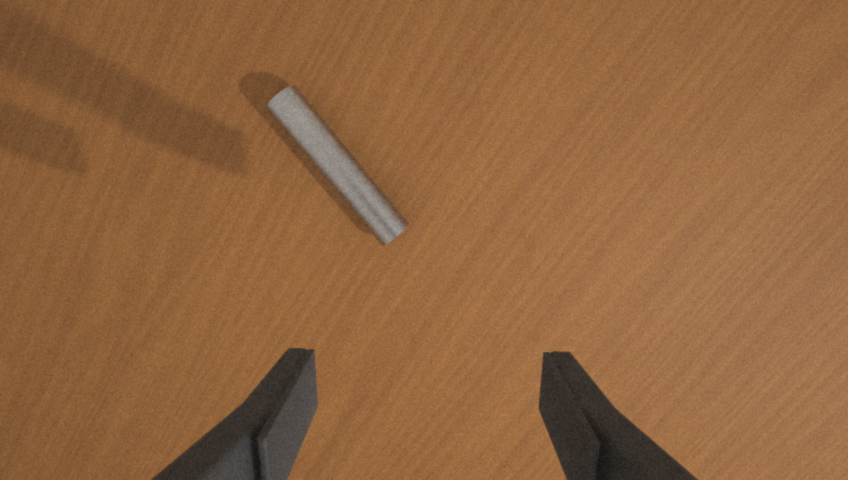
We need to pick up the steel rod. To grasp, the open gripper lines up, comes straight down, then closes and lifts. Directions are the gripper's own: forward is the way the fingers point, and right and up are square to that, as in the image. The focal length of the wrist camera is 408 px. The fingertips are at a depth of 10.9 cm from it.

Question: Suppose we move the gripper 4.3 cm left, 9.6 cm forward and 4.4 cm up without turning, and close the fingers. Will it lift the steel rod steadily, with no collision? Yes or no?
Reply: Yes

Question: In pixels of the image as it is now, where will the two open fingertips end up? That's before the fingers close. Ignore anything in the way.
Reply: (274, 178) and (401, 179)

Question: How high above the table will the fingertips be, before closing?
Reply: 0.7 cm
